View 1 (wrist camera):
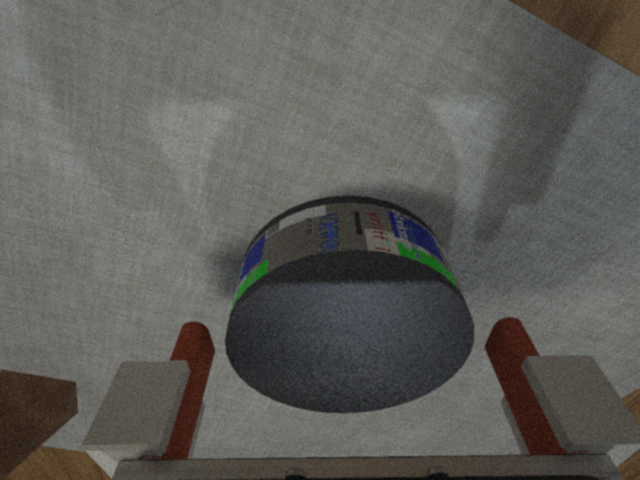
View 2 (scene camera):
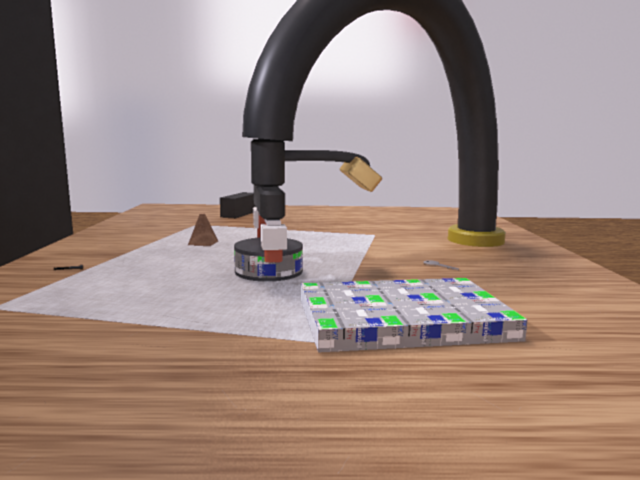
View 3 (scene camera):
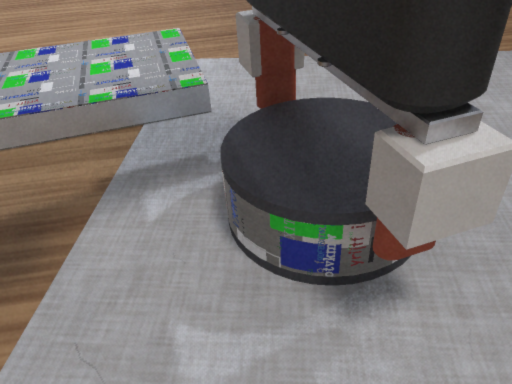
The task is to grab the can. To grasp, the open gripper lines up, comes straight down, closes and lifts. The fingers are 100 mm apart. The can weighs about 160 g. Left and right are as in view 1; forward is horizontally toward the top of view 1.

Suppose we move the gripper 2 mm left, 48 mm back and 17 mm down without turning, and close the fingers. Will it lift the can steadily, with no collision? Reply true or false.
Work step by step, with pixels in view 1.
Open fingertips: (235, 370) and (443, 367)
Their height above the table: 11 mm
Way in: clear.
The fingers overlap it by 24 mm from their tips.
They only catch its edge, so the first finger pushes it aside.
Answer: false
